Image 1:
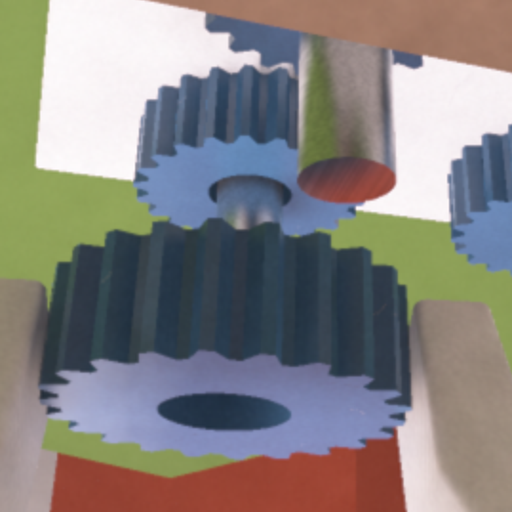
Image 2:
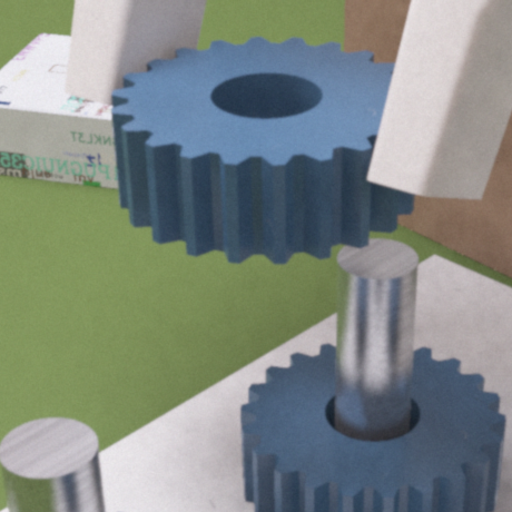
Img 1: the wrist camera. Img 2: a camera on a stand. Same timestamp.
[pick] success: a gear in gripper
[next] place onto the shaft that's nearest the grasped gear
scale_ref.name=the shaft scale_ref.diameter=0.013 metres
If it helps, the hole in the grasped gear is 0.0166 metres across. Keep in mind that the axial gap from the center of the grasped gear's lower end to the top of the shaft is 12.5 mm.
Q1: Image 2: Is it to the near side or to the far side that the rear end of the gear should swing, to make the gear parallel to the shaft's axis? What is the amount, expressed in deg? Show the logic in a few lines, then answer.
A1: If it were straight, the gear would be seen about 63° from end-on
It's seen about 63° from end-on
Its rear end leans 63 - 63 = 0°
Answer: 0 degrees

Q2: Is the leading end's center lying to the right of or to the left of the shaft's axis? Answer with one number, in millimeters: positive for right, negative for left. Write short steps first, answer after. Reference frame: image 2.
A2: Leading end at (268, 188), shaft at (377, 258)
Gap along the axis ≈ 12.5 mm
Pushed straight on, it lands at (270, 259)
Its miss has a component of 107.8 px left
Scale that way ≈ 6.25 px/mm
Offset = 107.8 / 6.25 = 17.2 mm
Answer: -17.2
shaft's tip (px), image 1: (346, 181)
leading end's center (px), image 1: (230, 294)
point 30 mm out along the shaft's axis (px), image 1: (348, 413)
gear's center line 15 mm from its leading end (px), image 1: (224, 410)
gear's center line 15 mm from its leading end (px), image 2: (266, 97)
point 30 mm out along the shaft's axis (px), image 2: (383, 80)
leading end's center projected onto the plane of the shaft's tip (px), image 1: (235, 208)

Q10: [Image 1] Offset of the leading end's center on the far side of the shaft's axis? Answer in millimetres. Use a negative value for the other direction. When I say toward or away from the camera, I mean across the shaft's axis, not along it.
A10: 8.8

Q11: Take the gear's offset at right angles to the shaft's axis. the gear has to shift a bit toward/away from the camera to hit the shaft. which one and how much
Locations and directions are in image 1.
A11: toward, 8.8 mm
